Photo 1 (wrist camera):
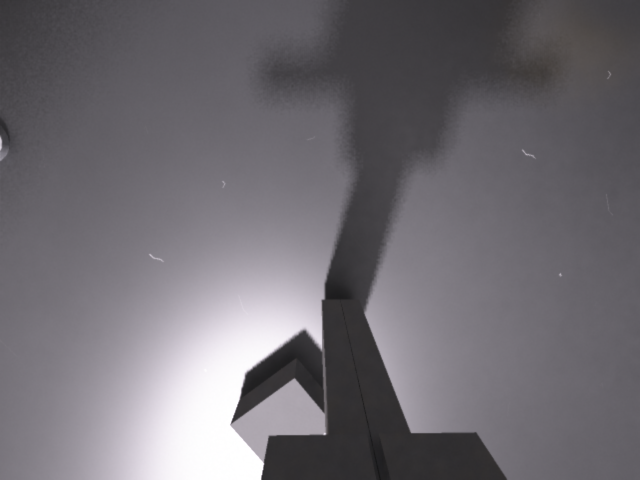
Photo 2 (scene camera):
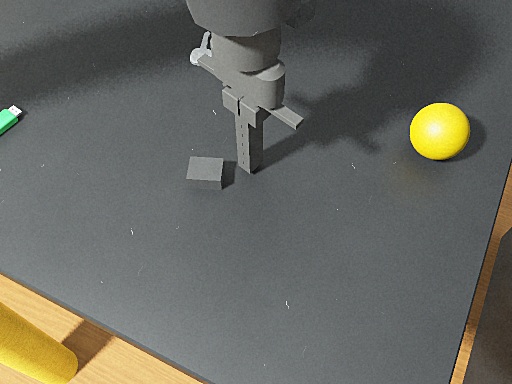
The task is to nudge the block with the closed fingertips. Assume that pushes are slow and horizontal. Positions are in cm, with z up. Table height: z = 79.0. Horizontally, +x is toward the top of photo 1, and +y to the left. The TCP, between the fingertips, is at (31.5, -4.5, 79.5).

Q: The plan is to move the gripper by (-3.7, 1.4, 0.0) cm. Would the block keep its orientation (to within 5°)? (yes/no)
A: no
